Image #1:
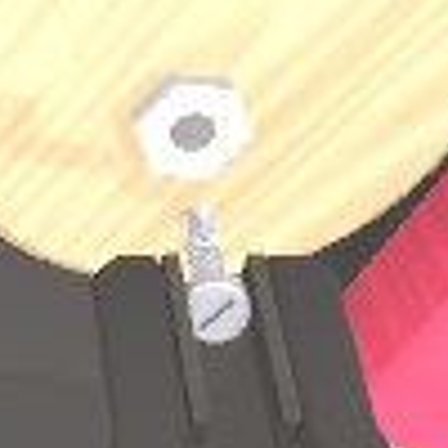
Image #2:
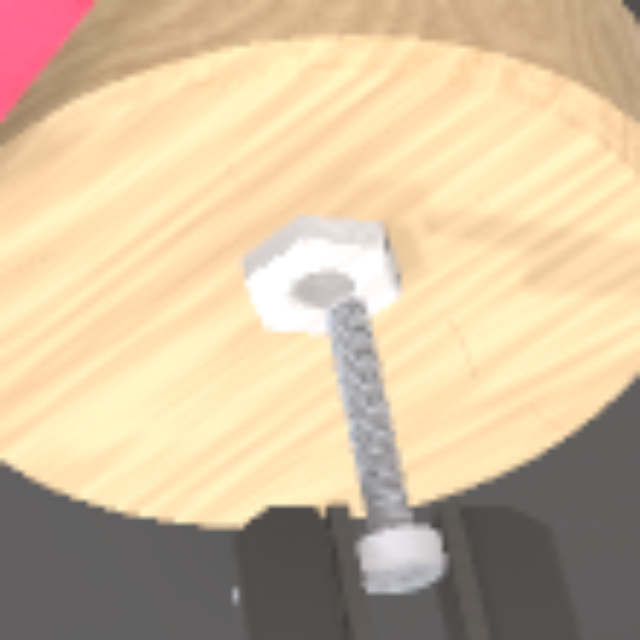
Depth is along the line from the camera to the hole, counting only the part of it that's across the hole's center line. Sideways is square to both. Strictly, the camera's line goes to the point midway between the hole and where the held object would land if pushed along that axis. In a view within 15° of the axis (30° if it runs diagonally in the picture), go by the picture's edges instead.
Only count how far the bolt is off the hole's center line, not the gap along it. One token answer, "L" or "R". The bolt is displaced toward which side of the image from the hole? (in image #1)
L
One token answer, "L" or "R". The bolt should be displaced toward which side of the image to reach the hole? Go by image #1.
R
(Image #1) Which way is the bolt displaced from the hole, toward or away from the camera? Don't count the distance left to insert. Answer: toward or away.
away
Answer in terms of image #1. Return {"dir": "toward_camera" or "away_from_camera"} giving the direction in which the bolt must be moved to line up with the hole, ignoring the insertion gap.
{"dir": "toward_camera"}
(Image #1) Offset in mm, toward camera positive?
-5 mm
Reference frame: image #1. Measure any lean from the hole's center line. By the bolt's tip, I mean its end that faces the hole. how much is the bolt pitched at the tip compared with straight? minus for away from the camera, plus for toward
-12°
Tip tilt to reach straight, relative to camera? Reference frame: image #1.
12° toward the camera.
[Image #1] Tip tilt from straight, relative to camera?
12° away from the camera.
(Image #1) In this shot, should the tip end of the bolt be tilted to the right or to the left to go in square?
It should be tilted to the left.
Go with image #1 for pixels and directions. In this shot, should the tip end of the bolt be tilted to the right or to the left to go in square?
It should be tilted to the left.
